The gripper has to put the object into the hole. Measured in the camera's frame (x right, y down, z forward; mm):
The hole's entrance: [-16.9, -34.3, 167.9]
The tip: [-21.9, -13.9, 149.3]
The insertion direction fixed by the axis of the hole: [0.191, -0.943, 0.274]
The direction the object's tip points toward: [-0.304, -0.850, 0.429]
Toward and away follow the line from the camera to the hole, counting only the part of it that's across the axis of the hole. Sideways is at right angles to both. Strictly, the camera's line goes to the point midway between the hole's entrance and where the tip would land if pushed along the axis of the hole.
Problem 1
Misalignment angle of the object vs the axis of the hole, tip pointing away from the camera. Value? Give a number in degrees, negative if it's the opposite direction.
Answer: 18

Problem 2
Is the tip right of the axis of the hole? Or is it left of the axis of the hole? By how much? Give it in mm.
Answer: 2.7 mm left

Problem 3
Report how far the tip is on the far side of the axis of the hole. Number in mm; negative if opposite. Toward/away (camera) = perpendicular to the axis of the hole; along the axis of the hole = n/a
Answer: -11.9

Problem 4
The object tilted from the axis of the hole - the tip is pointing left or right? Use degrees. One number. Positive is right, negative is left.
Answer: -25
